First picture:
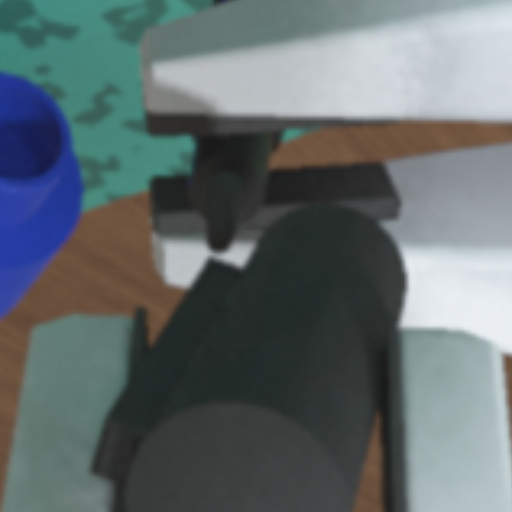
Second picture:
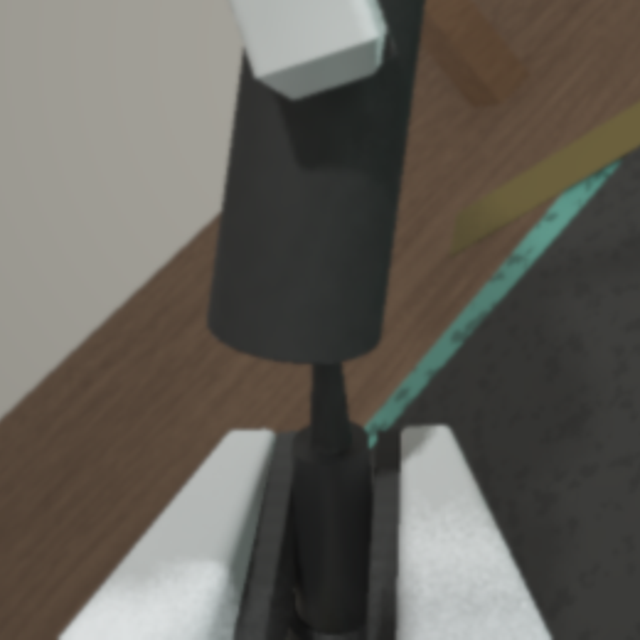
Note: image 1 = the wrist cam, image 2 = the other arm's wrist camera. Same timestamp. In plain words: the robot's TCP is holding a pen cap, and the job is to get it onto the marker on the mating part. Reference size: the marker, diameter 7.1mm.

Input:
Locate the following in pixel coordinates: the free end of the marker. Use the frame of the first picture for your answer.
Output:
[218, 242]

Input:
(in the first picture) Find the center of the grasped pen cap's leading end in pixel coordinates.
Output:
[327, 280]

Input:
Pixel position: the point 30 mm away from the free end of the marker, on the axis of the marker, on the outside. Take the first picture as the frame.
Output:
[186, 458]

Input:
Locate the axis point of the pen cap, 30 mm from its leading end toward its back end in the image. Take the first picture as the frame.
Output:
[263, 440]

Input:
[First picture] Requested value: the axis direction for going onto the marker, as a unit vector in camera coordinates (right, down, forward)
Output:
[0.04, -0.53, 0.85]

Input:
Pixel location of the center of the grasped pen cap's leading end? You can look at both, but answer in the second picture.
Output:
[294, 330]

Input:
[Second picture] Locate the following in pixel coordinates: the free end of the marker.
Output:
[325, 332]

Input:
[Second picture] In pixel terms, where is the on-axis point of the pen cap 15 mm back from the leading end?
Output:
[322, 119]

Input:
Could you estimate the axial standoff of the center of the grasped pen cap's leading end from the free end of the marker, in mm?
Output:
4 mm

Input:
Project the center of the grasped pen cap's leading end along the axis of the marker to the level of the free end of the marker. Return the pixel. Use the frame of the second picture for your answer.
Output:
[297, 388]

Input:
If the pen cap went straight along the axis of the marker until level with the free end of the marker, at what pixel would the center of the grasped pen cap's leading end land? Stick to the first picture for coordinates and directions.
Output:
[328, 254]

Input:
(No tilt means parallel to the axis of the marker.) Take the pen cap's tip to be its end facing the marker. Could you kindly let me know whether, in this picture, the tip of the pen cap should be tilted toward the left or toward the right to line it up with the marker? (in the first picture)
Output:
The tip should be tilted toward the left.

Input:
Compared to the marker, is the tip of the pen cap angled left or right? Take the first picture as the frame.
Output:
Right.

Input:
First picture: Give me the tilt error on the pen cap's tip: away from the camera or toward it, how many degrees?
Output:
Away from the camera, 8.8°

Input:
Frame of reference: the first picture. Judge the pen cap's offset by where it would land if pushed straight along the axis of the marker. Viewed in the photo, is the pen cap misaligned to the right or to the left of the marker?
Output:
Right

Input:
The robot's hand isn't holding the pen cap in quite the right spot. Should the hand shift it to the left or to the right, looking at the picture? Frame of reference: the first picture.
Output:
It should shift it to the left.

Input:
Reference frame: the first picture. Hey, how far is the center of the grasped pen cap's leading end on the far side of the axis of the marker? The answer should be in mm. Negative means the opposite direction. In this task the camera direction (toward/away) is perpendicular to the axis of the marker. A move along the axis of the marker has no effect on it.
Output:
0

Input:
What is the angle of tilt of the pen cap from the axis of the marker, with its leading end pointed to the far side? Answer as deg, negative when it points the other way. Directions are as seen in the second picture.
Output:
-5.3

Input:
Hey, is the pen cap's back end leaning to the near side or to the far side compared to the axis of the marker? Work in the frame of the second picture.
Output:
far side
